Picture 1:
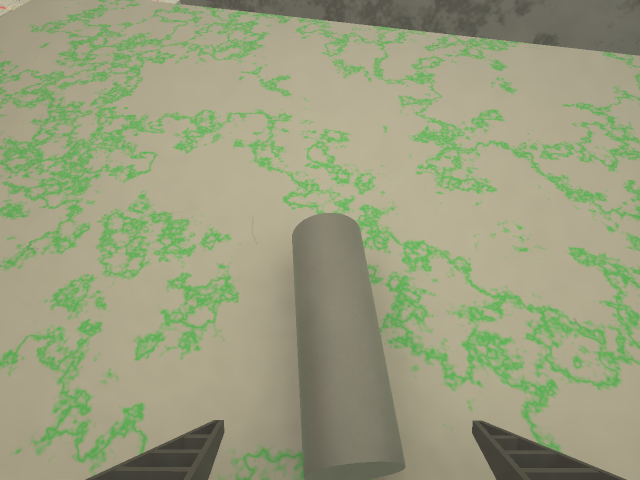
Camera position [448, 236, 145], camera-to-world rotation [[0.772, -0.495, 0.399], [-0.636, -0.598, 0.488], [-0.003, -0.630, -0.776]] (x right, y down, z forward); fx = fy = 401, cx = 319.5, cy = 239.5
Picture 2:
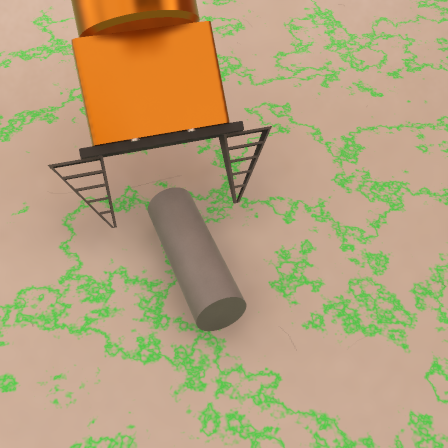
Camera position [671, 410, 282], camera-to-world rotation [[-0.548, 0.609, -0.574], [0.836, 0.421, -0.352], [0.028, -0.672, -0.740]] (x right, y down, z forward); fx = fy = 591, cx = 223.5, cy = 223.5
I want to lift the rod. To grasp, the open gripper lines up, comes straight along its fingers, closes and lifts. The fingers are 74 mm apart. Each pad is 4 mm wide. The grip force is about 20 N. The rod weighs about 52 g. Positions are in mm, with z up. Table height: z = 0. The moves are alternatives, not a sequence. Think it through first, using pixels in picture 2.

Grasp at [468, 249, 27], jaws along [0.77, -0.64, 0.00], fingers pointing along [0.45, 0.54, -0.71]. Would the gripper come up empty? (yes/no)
Open fingertips: [113, 203] and [231, 180]
Their height above the table: 27 mm
Way in: clear.
The fingers overlap it by 3 mm from their tips.
They meet a corner or a slope.
That's too steep for friction to hold.
Answer: yes

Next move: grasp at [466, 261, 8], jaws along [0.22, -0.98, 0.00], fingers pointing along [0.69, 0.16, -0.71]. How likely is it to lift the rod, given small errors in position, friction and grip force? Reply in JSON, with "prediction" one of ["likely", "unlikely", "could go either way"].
Open fingertips: [138, 202] and [247, 234]
Their height above the table: 8 mm
Way in: clear.
The fingers overlap it by 15 mm from their tips.
They meet a corner or a slope.
That's too steep for friction to hold.
Answer: {"prediction": "unlikely"}

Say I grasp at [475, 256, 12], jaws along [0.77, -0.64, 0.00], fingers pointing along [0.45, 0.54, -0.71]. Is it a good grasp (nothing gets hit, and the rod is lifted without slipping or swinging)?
Open fingertips: [116, 232] and [233, 208]
Their height above the table: 12 mm
Way in: clear.
The fingers overlap it by 19 mm from their tips.
Width at the pads: 29 mm
Once gripped, the pads press on it about 5° from head-on.
Weight: about 52 g
Center of mass: [193, 255]
The pads can hold that.
Answer: Yes.

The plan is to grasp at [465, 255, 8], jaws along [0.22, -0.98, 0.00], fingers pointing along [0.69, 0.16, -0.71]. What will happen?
Open fingertips: [132, 198] and [239, 229]
Their height above the table: 8 mm
Way in: clear.
The fingers overlap it by 12 mm from their tips.
They meet a corner or a slope.
That's too steep for friction to hold.
Answer: It slips out as the fingers close.

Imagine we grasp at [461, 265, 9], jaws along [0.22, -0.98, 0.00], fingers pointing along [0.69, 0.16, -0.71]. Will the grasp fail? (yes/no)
Open fingertips: [148, 200] and [257, 232]
Their height above the table: 9 mm
Way in: clear.
The fingers overlap it by 10 mm from their tips.
They meet a corner or a slope.
That's too steep for friction to hold.
Answer: yes
